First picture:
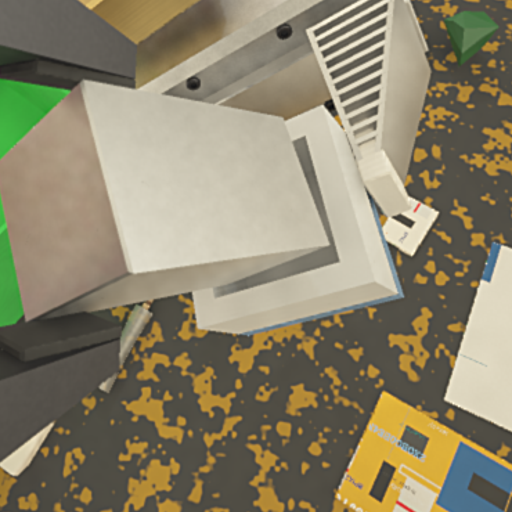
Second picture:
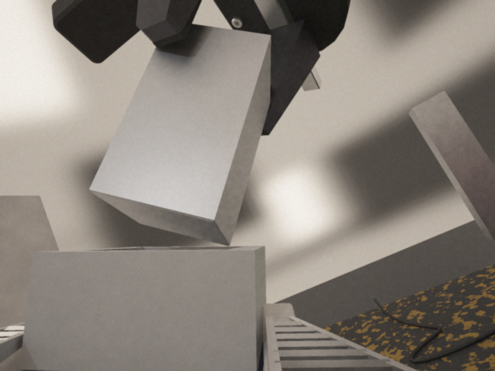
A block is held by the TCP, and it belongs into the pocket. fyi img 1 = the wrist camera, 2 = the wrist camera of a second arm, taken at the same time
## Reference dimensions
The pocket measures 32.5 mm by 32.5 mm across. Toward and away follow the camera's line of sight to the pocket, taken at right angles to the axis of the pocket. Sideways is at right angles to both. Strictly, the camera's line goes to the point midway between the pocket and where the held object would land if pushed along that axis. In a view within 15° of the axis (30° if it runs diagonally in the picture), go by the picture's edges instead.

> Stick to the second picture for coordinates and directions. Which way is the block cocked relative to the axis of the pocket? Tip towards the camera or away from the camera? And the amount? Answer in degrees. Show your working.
If it were straight, the block would be seen about 93° from end-on
It's seen about 99° from end-on
Its rear end leans 99 - 93 = 6° away from the camera, so its tip points towards the camera
=> Towards, 6°
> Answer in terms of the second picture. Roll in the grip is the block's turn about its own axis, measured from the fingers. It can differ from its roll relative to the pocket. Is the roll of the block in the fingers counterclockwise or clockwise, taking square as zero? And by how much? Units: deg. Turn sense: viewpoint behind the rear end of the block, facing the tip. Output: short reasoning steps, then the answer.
Across its tip, its midline runs from (119, 210) to (221, 236)
Square in the fingers, that would run from (135, 218) to (210, 228)
So it's rolled about 28° counterclockwise
=> Counterclockwise, 28°
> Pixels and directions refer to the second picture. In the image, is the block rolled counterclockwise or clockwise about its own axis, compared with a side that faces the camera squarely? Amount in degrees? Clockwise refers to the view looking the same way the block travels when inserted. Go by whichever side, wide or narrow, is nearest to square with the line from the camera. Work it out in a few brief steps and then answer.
Across its tip, its midline runs from (119, 210) to (221, 236)
Square to the camera, that would run from (113, 205) to (220, 239)
So it's rolled about 21° clockwise
=> Clockwise, 21°
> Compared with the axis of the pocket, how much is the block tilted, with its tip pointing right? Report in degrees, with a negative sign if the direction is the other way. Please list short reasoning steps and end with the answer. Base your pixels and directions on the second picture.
Tip at (169, 222)
50 mm back along its center line: (222, 75)
If it were straight, that would be at (174, 52)
The difference has a component of 49.1 px right
At about 3.3 px/mm, that's 49.1 / 3.3 = 14.9 mm
Its rear end leans asin(14.9 / 50) = 17° that way, so its tip points left
=> -17
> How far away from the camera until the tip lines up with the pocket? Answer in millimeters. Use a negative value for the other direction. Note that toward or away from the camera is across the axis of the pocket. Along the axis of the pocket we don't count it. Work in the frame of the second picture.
+0.1
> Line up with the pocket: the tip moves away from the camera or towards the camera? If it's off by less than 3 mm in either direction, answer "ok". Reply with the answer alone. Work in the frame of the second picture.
ok
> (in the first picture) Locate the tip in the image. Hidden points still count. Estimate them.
(254, 204)
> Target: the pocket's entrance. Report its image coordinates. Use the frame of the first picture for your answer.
(259, 217)
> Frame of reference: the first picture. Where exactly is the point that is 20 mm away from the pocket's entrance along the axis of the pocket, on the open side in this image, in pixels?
(219, 195)
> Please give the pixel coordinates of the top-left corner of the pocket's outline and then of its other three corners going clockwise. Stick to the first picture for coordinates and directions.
(194, 181), (305, 135), (340, 262), (214, 298)
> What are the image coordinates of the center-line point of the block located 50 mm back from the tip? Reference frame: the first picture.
(73, 209)
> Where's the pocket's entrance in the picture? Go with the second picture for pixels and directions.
(177, 248)
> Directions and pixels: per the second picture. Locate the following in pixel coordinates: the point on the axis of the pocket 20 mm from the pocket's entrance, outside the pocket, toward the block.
(179, 174)
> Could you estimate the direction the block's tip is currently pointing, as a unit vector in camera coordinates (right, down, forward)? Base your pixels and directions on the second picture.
[-0.25, 0.91, -0.34]
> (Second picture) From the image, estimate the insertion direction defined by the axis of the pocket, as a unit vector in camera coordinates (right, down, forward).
[0.01, 0.98, -0.18]
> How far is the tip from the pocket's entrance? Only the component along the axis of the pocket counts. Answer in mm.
6.6 mm
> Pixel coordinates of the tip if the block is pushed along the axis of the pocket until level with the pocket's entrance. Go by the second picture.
(168, 248)
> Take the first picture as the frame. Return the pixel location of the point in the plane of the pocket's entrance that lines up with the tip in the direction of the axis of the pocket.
(266, 211)
